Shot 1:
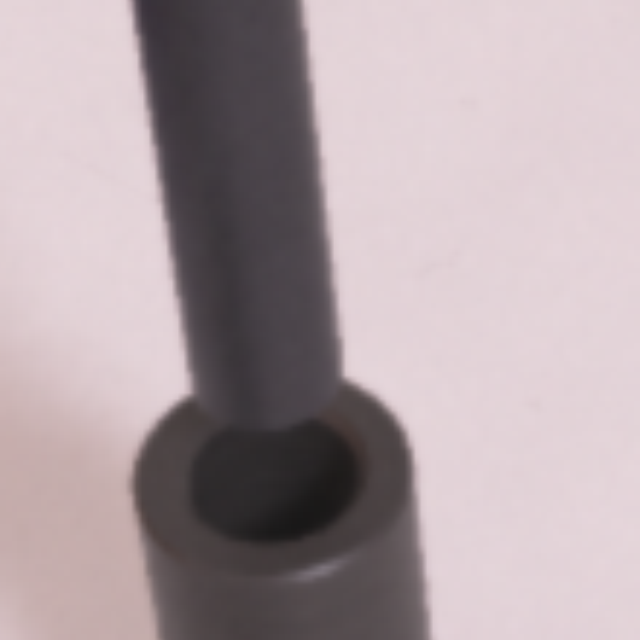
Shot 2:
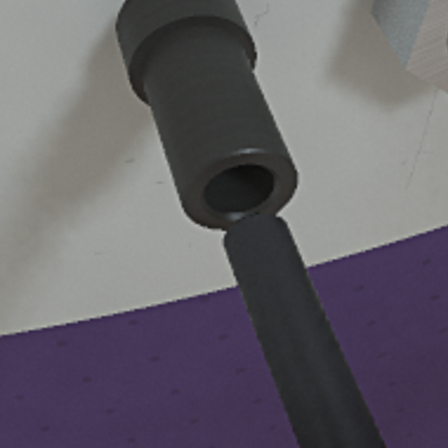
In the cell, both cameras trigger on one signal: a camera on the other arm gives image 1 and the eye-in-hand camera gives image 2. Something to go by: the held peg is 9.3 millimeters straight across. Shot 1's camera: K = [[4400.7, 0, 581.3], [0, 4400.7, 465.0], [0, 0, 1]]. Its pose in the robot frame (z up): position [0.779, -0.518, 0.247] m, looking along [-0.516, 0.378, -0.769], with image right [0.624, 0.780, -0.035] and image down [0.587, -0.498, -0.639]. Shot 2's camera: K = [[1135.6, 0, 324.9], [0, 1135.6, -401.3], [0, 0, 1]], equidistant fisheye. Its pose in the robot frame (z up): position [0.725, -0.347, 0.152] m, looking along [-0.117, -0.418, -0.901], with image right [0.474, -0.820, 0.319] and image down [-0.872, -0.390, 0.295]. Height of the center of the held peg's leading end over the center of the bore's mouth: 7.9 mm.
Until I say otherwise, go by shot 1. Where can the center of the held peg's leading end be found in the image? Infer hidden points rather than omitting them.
[268, 382]
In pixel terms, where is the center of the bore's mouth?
[272, 469]
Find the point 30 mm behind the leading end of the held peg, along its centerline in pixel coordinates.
[219, 21]
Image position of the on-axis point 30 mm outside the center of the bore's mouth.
[224, 126]
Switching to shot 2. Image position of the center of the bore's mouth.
[241, 192]
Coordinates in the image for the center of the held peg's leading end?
[253, 230]
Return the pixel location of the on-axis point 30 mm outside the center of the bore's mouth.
[306, 354]
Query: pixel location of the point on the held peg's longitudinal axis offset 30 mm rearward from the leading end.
[323, 401]
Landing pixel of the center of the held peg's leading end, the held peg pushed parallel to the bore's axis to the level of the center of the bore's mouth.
[238, 191]
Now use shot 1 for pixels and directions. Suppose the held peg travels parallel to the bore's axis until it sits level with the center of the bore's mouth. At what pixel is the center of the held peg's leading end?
[279, 467]
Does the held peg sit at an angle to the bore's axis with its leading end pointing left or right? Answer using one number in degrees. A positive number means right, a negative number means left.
-0.1
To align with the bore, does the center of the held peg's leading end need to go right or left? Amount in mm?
Left, 0.5 mm
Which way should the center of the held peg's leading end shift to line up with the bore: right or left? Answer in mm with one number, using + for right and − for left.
-0.5
